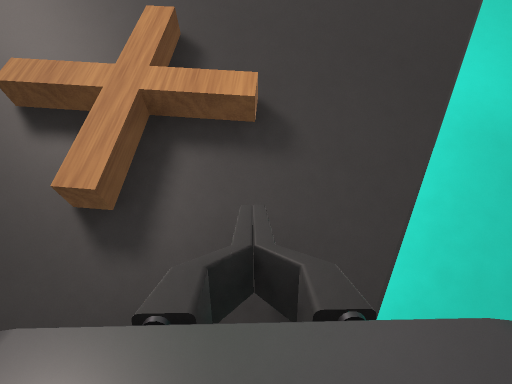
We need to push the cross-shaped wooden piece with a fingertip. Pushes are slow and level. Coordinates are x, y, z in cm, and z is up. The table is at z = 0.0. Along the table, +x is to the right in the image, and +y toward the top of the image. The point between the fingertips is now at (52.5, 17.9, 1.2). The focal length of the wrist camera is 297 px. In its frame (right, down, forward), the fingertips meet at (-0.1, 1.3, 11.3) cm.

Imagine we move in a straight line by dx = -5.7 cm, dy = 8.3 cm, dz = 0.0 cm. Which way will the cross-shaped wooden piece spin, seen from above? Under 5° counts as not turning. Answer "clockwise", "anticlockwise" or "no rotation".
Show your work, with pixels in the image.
The push goes from (253, 226) to (144, 81).
In the image, it goes mostly up.
The center of mass is at (132, 89). Projected to the push's height, it's at (130, 84).
The push's line passes right of the center of mass.
Pushing up, right of the center of mass, turns it counterclockwise.
Answer: anticlockwise

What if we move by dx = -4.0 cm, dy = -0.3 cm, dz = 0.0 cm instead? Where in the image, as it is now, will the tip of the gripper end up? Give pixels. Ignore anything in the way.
(147, 234)
